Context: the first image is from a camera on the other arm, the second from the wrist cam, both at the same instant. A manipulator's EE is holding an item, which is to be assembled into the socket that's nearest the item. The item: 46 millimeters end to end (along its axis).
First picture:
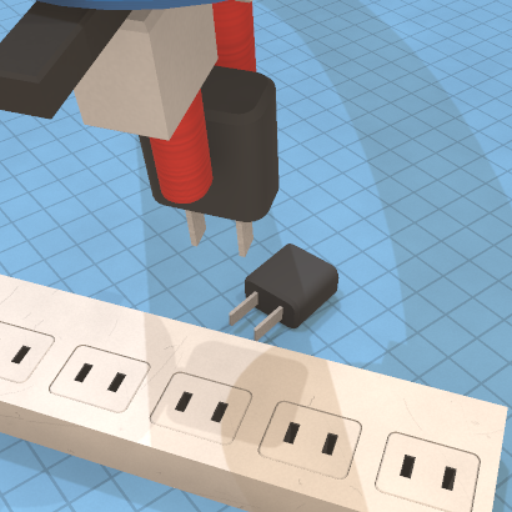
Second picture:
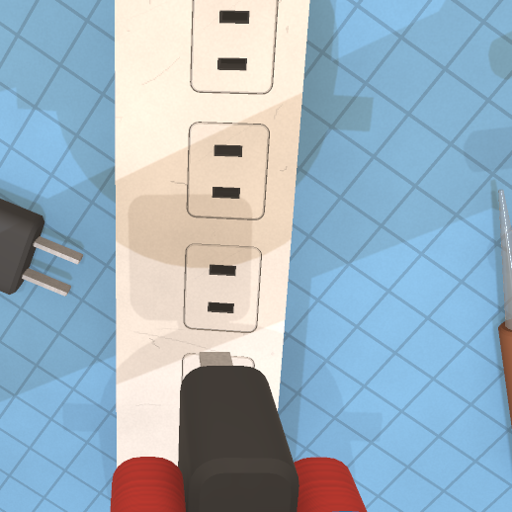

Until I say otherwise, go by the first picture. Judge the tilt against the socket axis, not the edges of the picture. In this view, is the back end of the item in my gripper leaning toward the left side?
Yes
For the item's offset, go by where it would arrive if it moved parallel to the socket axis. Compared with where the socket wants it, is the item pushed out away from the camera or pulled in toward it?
Pulled in
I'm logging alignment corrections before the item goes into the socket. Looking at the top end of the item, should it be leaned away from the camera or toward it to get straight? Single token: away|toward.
away
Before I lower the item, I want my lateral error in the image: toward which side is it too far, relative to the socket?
The right.
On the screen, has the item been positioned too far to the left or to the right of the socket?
It has been positioned too far to the right.
